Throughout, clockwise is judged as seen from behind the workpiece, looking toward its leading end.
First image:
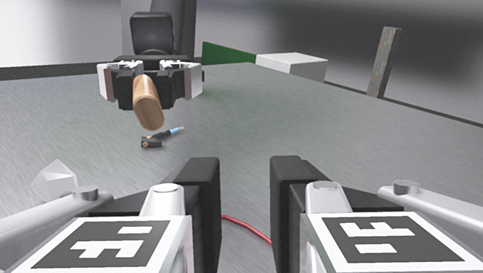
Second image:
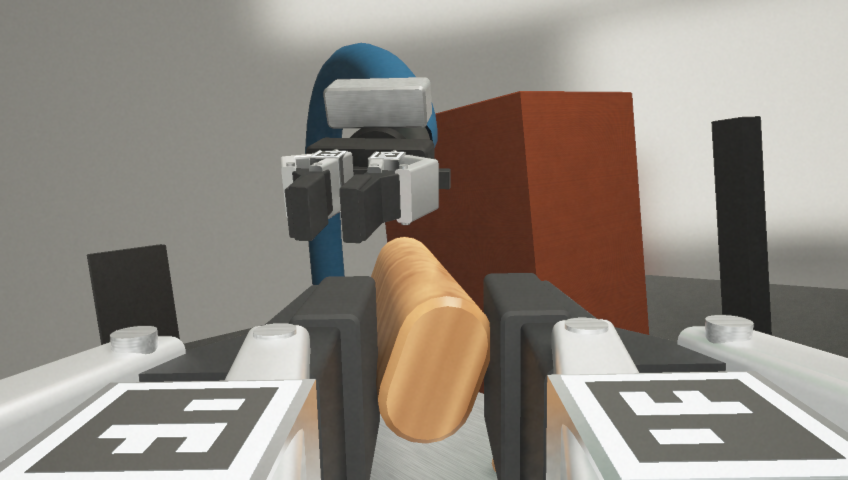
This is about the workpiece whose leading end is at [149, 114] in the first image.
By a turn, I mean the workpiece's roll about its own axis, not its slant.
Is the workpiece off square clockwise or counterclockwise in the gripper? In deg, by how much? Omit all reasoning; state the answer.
Clockwise, 20°
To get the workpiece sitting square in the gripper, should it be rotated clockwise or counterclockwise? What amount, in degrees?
Counterclockwise, 20°
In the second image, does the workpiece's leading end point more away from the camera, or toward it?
Away
